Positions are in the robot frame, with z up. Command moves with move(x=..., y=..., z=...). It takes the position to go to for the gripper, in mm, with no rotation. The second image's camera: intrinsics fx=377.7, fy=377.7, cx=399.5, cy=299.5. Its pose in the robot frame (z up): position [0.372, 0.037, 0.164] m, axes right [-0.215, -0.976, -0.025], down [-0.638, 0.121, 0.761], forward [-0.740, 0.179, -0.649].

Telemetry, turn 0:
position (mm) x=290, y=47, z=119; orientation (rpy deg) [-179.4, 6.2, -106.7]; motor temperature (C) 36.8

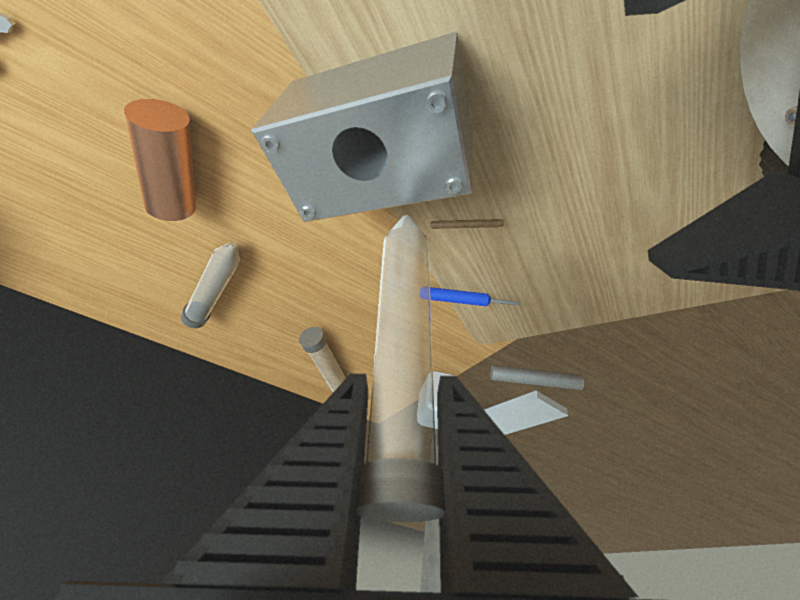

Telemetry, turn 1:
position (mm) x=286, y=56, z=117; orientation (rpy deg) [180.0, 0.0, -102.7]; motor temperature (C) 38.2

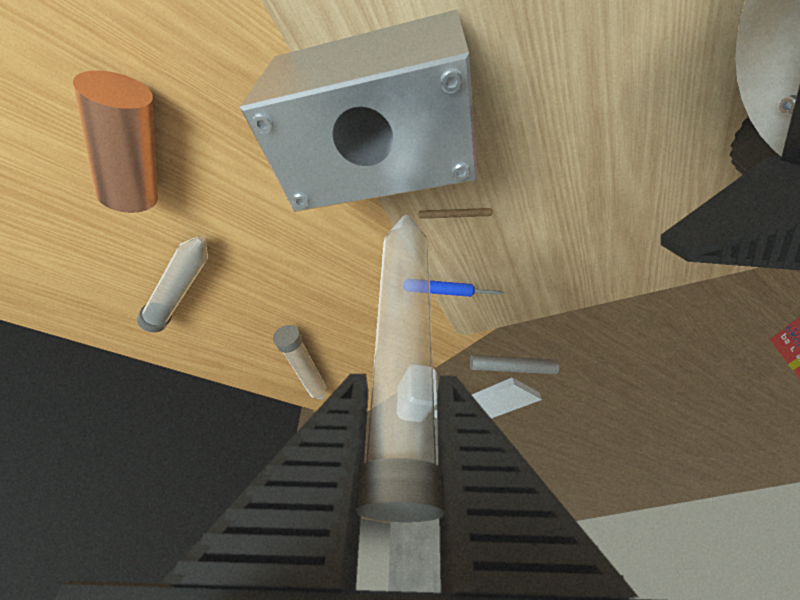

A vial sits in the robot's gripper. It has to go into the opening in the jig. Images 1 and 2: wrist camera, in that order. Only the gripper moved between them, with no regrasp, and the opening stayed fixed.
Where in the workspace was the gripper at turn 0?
x=290, y=47, z=119

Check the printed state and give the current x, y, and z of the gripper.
x=286, y=56, z=117

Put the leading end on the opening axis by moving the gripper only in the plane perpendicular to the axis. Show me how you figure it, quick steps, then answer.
Now at x=286, y=56, z=117
Move by x=32, y=8, z=0
x: 286 + 32 = 318
y: 56 + 8 = 64
z: 117 + 0 = 117
Answer: move(x=318, y=64, z=117)

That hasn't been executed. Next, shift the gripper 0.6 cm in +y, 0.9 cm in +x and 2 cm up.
move(x=295, y=62, z=137)
